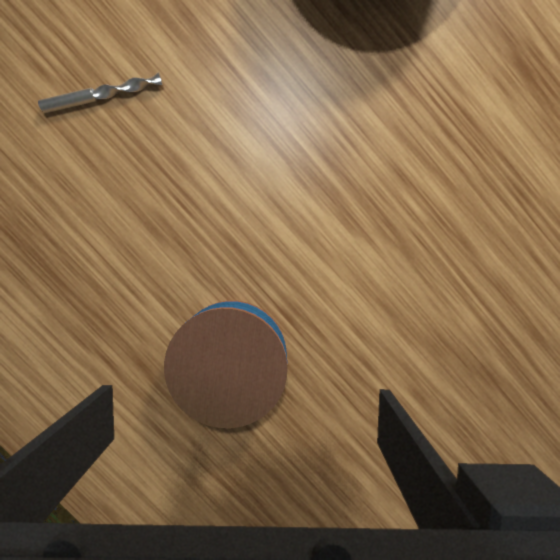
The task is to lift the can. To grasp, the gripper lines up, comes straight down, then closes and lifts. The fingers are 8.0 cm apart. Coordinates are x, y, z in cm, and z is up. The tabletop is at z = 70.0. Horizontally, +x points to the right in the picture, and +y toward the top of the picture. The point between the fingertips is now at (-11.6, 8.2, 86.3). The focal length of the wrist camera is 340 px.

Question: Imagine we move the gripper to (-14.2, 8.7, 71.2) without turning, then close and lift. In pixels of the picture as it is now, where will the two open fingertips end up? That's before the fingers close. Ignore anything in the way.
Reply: (177, 306) and (284, 307)

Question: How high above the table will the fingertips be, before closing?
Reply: 1.2 cm

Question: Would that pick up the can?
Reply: No.

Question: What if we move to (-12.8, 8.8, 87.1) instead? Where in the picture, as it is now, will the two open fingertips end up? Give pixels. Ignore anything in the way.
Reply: (55, 403) and (342, 407)

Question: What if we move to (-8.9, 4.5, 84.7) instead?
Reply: (214, 487) and (436, 491)
